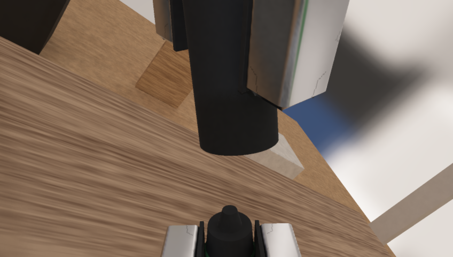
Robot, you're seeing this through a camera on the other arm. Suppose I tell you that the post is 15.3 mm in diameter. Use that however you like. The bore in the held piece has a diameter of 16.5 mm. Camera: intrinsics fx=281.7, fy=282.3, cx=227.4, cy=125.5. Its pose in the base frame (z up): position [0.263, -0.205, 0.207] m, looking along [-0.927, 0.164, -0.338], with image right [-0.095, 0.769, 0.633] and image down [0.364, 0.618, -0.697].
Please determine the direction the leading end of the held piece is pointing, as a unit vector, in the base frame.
[0.11, 0.71, -0.70]
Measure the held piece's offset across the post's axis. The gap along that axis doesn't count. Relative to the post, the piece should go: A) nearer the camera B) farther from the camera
B
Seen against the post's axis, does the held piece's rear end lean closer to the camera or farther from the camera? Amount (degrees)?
Farther, 7 degrees
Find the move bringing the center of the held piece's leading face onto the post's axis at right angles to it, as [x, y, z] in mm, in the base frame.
[-8.9, -2.4, -2.0]
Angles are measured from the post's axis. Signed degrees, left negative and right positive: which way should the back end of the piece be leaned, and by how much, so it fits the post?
+5°
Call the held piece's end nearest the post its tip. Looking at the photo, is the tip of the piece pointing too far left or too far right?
It's pointing too far right.
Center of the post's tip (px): [229, 209]
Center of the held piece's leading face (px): [239, 142]
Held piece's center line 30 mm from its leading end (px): [227, 6]
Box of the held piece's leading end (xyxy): [200, 131, 278, 156]
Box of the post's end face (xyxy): [222, 205, 237, 214]
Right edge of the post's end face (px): [237, 209]
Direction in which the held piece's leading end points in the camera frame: [0.09, 0.96, 0.25]
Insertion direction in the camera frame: [0.00, 0.93, 0.36]
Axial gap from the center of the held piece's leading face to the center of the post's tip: 26.6 mm
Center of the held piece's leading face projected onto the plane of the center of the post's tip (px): [238, 231]
